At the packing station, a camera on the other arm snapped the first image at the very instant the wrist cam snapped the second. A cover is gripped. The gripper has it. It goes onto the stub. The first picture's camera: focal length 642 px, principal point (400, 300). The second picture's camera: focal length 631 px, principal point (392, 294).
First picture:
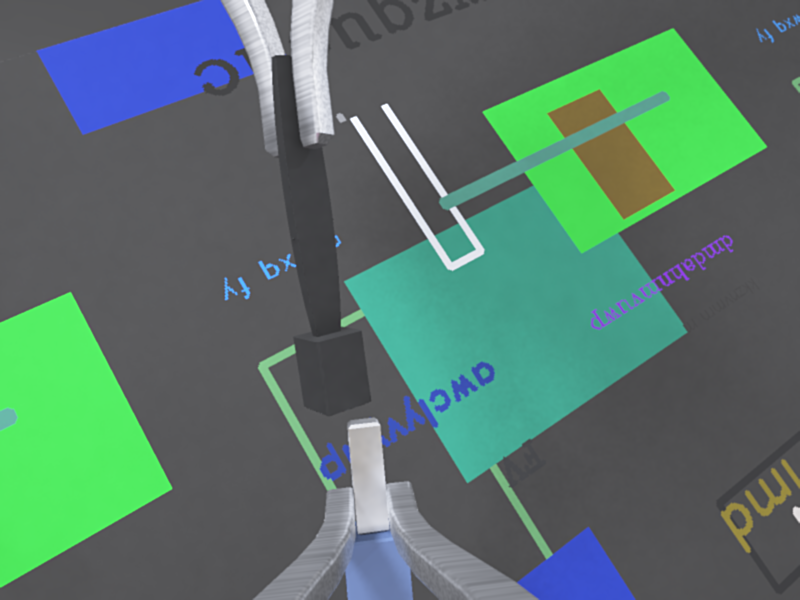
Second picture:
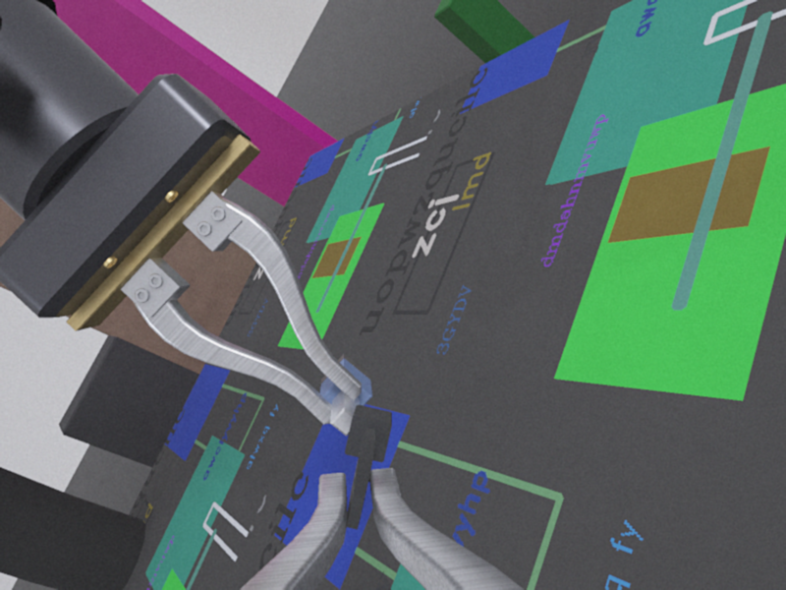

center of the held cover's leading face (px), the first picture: (337, 404)
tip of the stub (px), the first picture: (363, 421)
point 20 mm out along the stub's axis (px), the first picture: (356, 344)
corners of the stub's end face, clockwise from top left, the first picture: (349, 420), (374, 417), (376, 422), (351, 425)
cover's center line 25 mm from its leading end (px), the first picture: (324, 314)
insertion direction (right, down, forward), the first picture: [0.09, 1.00, 0.01]
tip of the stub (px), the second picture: (345, 422)
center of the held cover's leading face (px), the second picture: (370, 426)
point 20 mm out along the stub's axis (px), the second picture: (345, 442)
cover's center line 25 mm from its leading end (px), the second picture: (367, 442)
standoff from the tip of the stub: 3.9 mm
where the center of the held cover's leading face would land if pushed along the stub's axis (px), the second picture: (370, 422)
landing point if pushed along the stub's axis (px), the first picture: (338, 418)

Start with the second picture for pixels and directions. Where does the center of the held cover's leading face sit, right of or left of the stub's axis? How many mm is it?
right, 9.4 mm

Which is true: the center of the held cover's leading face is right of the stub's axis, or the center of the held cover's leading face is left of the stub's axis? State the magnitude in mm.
right, 9.4 mm

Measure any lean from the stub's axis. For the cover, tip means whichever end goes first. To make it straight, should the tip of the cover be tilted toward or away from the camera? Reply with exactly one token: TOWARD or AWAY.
TOWARD

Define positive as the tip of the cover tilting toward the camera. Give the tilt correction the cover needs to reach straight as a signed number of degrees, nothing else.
8

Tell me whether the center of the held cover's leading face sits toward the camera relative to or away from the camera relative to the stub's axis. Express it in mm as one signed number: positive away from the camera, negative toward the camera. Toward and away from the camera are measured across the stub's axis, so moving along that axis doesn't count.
0.4

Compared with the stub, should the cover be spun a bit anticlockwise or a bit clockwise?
clockwise

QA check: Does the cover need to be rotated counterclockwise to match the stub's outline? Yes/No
No

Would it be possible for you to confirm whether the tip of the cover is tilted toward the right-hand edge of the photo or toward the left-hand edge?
It is tilted toward the right-hand edge.

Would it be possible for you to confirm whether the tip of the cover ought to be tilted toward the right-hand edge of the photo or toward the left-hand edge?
It ought to be tilted toward the left-hand edge.

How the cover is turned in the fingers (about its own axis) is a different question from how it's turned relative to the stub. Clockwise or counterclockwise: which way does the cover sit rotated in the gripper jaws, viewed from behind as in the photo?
Clockwise

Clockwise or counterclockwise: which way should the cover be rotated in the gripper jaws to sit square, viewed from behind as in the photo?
Counterclockwise

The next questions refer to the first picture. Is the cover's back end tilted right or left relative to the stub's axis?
left

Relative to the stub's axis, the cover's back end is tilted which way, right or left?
left
